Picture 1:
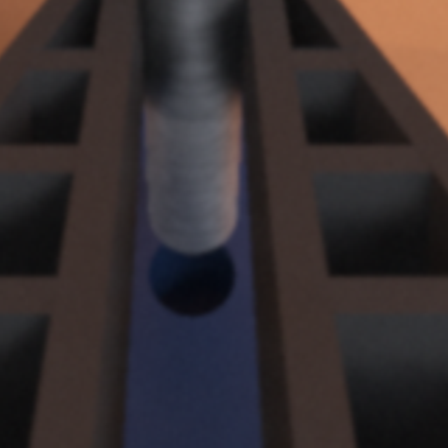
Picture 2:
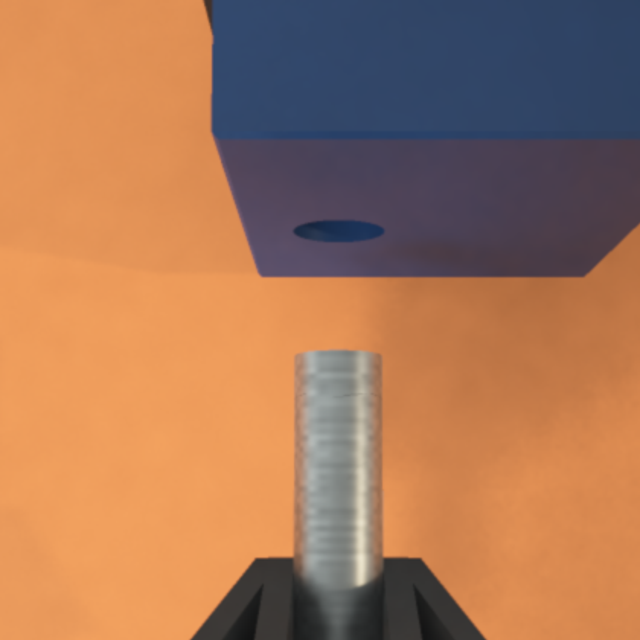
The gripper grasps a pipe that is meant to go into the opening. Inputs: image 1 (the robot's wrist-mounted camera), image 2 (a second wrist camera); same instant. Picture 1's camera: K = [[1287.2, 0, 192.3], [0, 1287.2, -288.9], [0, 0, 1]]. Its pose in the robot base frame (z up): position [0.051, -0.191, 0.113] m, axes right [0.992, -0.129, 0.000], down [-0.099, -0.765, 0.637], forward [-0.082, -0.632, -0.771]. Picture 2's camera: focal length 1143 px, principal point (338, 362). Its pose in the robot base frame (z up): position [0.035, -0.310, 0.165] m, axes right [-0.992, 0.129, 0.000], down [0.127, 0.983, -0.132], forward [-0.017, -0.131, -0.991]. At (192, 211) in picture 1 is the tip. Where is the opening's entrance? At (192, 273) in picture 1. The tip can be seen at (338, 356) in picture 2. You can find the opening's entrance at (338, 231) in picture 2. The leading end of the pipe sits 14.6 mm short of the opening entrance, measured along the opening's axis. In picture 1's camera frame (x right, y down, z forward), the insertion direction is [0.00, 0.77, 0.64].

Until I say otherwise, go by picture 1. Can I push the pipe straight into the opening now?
Yes. It's lined up and straight, so push it straight in.
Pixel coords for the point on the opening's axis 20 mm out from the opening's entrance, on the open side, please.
(192, 185)
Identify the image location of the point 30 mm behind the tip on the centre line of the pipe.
(192, 53)
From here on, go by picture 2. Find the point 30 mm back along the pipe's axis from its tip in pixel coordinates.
(338, 623)
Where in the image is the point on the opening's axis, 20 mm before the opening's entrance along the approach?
(338, 402)
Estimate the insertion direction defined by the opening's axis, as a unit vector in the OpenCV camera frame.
[0.00, -0.99, 0.13]
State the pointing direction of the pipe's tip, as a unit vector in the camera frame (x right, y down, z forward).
[0.00, -0.99, 0.13]
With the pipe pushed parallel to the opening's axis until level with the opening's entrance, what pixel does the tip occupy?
(338, 231)
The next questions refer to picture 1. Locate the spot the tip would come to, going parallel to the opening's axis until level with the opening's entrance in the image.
(192, 274)
